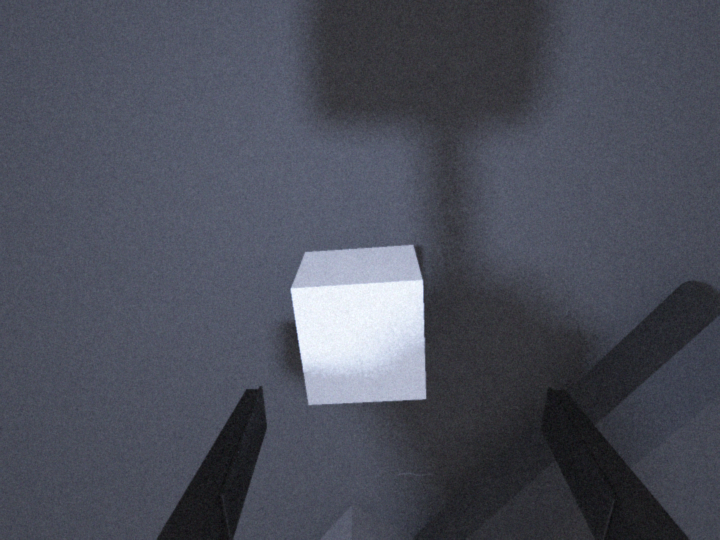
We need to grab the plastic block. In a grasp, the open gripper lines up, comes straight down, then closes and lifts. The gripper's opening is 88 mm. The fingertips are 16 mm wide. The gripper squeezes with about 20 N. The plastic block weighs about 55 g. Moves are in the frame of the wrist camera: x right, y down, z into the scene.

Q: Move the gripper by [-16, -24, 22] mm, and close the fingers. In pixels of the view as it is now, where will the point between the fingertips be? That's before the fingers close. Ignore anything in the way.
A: [354, 323]

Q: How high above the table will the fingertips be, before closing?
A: 16 mm

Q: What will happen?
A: It's held firmly, and lifts cleanly.

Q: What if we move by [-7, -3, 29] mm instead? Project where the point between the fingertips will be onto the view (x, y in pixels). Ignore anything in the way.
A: [378, 375]

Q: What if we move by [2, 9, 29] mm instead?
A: [402, 408]

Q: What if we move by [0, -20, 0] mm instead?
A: [403, 344]

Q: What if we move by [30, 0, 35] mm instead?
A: [471, 380]

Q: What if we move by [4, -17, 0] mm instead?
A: [416, 355]

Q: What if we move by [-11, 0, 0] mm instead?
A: [367, 407]

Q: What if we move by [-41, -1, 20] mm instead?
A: [285, 386]
